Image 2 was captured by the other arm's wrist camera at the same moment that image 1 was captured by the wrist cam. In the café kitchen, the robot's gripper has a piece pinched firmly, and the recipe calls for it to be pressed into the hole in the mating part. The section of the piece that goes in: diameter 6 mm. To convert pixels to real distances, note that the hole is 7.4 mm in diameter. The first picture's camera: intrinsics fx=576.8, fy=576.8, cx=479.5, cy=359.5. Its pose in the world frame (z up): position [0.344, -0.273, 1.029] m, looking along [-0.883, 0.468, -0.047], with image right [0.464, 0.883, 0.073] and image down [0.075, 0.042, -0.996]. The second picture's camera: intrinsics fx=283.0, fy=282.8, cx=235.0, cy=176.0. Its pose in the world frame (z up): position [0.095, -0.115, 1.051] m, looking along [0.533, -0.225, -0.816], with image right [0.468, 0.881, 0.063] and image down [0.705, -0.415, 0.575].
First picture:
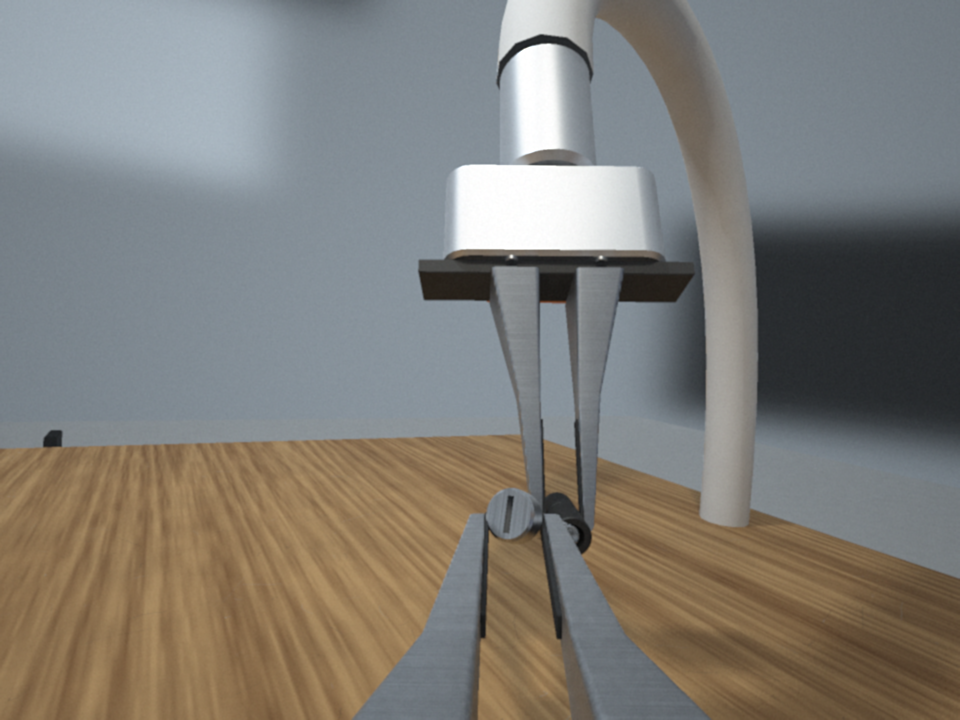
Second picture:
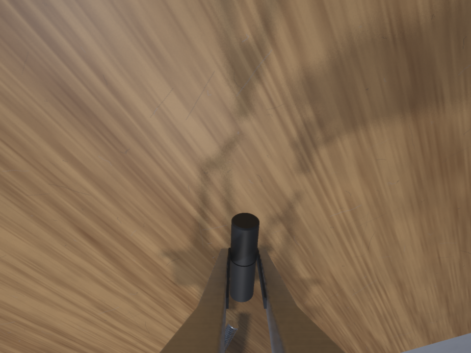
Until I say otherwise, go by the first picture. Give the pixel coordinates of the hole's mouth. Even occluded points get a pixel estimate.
x=572, y=537
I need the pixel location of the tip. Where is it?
x=568, y=535
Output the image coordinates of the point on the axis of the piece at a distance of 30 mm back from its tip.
x=522, y=519
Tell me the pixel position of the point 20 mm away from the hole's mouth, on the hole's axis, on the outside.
x=581, y=556
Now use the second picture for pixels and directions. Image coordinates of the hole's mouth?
x=241, y=292
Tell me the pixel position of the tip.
x=233, y=324
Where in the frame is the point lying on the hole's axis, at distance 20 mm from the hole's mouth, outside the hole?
x=239, y=318
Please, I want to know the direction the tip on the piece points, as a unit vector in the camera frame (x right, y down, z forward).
[0.47, -0.88, -0.13]
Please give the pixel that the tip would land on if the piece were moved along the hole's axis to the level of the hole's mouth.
x=234, y=300
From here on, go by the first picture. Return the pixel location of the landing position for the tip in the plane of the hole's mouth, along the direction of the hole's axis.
x=560, y=520
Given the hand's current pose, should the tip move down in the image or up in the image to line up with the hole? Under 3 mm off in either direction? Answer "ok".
Down
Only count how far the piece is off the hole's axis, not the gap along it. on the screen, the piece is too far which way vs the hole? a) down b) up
b
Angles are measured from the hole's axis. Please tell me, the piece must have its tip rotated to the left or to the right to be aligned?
To the left.
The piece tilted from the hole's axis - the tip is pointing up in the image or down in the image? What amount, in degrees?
Down, 19 degrees
